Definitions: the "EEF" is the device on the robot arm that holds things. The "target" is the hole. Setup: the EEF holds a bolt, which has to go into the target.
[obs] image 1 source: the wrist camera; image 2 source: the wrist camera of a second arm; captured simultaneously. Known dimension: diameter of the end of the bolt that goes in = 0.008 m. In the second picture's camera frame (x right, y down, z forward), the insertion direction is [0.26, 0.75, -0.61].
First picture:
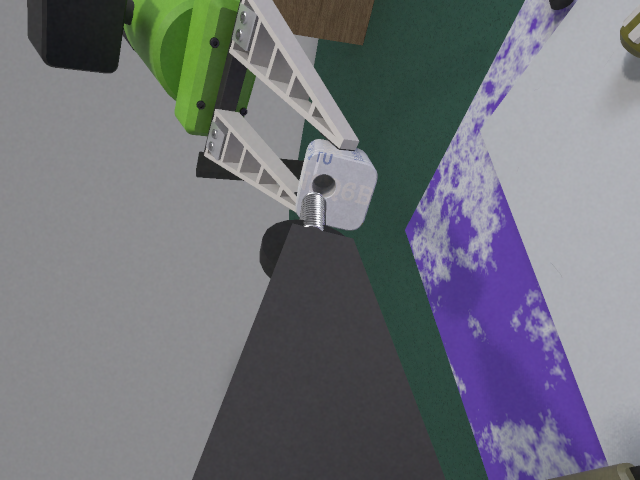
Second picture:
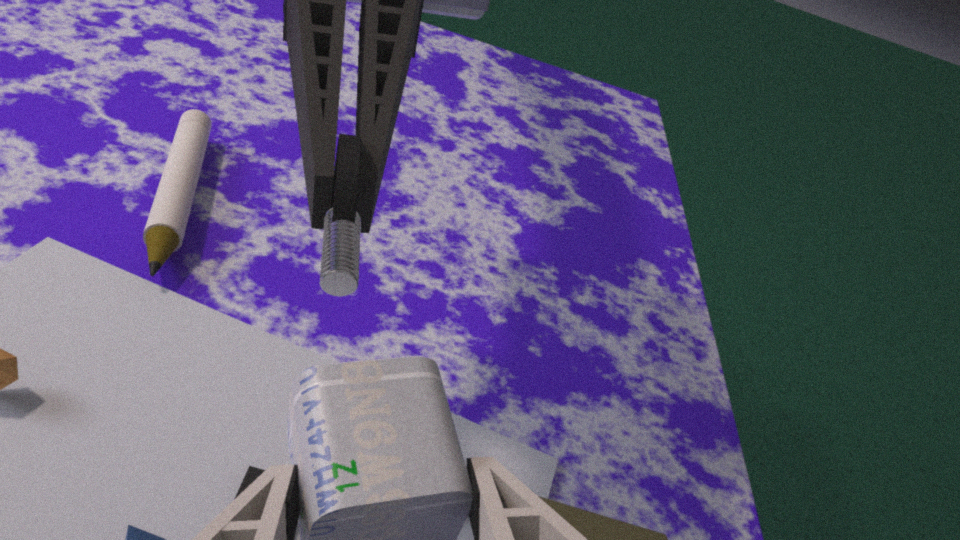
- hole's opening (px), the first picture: [324, 186]
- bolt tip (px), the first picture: [314, 202]
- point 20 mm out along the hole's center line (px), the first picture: [325, 203]
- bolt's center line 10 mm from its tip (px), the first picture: [312, 219]
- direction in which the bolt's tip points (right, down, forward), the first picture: [0.03, -0.58, 0.81]
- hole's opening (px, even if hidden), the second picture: [356, 385]
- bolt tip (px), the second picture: [339, 284]
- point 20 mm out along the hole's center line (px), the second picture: [339, 304]
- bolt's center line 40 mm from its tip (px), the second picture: [346, 157]
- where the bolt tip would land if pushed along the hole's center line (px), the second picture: [357, 374]
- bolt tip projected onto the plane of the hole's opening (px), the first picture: [314, 183]
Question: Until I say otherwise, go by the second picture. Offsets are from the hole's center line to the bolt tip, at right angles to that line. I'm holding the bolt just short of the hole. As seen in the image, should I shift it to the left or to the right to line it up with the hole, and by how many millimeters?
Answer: To the left, 0.6 mm
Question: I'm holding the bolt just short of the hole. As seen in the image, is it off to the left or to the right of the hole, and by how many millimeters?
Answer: To the right, 0.6 mm
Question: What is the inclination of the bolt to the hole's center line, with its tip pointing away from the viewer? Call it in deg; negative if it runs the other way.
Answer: -2.8
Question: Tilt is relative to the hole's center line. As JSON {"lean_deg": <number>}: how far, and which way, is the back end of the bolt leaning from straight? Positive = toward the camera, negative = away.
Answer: {"lean_deg": -2.8}
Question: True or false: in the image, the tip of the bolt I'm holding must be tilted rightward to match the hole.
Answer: True
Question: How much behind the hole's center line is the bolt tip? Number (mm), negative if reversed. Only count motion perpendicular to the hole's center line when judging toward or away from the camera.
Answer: -3.8
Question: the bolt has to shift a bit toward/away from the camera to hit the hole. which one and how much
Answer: away, 3.8 mm
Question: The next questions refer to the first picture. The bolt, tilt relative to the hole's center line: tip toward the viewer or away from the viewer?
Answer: toward
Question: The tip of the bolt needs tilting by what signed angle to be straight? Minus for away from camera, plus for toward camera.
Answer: -10.7°
